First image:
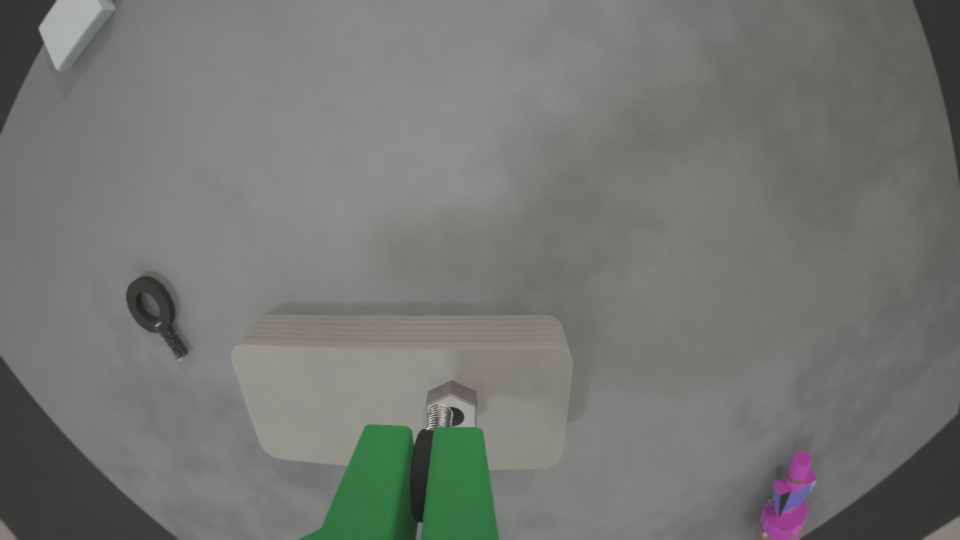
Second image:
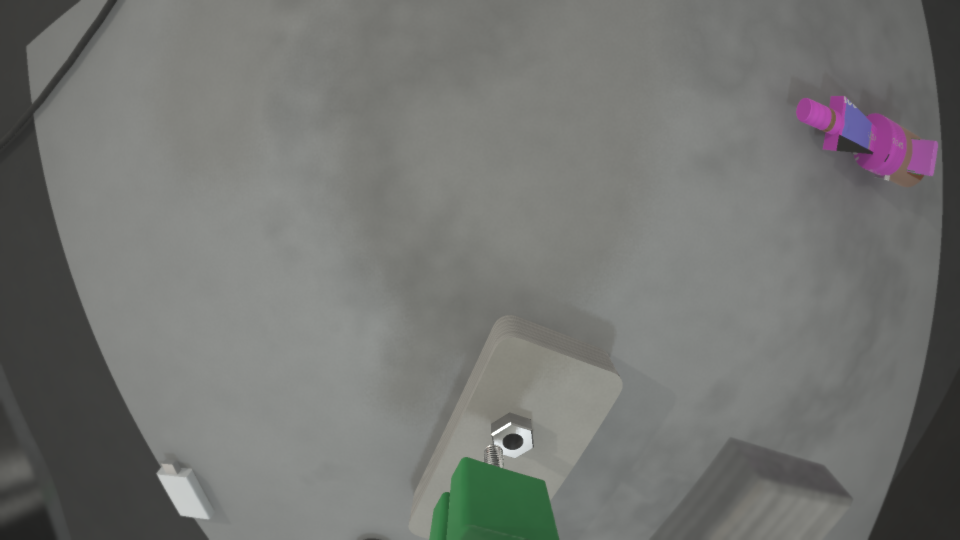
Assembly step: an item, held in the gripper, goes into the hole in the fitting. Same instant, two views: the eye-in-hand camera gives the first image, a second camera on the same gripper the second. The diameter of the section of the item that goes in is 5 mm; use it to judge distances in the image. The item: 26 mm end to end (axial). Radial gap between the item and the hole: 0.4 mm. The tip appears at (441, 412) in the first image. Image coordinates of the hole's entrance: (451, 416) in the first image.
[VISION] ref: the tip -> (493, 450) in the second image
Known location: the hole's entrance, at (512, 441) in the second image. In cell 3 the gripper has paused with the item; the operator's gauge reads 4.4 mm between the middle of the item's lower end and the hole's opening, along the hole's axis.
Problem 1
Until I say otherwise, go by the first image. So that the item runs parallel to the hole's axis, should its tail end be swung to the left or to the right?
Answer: right

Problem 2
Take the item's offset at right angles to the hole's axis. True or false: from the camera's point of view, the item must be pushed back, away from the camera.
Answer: True

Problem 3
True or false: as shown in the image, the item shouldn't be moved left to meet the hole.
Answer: True

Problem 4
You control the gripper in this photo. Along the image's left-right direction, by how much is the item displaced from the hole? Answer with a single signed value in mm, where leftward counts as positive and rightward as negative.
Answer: +2 mm
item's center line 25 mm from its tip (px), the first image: (421, 506)
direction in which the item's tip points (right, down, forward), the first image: [0.06, -0.39, 0.92]
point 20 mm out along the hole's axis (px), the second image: (517, 492)
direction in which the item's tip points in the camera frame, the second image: [0.03, -0.34, 0.94]
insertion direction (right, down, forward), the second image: [0.00, -0.29, 0.96]
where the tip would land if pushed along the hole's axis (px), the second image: (493, 440)
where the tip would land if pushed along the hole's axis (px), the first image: (442, 399)

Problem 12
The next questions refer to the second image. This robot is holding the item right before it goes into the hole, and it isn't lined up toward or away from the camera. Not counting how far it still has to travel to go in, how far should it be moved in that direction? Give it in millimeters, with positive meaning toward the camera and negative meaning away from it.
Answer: -1 mm
